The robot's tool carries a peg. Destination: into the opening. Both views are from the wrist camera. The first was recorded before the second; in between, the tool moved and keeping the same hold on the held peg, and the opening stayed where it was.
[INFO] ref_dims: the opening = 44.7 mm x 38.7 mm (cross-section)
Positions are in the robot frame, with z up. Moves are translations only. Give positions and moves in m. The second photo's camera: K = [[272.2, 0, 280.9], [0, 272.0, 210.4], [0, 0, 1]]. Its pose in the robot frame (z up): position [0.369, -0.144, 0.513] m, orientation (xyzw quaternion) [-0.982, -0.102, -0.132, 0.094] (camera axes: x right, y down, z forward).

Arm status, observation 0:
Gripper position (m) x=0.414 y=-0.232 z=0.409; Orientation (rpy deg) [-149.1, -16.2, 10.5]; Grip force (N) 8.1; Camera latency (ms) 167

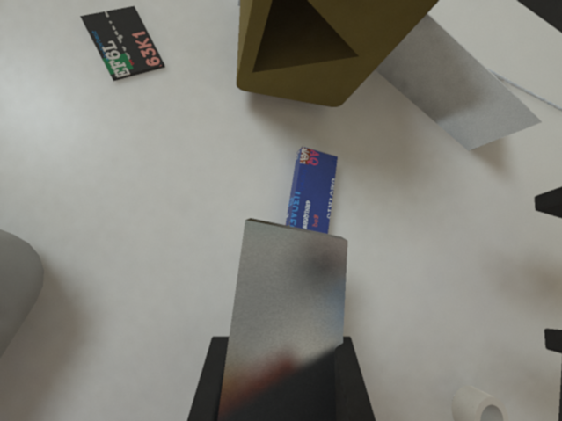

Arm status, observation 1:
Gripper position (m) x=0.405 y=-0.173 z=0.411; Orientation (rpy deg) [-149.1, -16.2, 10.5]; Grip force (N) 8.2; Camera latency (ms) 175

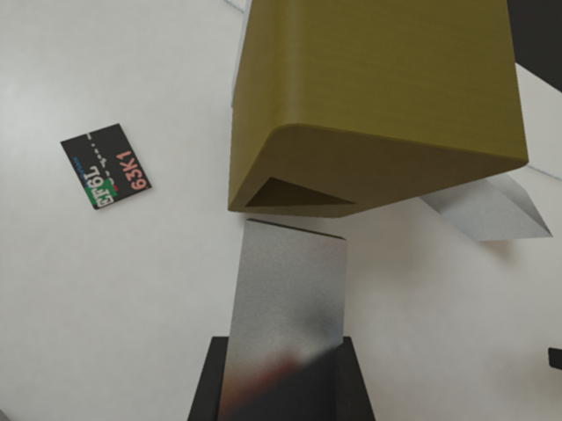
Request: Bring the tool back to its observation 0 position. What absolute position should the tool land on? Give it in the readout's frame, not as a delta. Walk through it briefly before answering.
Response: Now at x=0.405 y=-0.173 z=0.411
Move by x=0.009 y=-0.059 z=-0.002
x: 0.405 + 0.009 = 0.414
y: -0.173 - 0.059 = -0.232
z: 0.411 - 0.002 = 0.409
Final answer: x=0.414 y=-0.232 z=0.409

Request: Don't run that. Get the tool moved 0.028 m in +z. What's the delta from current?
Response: x=0.000 y=0.000 z=0.028
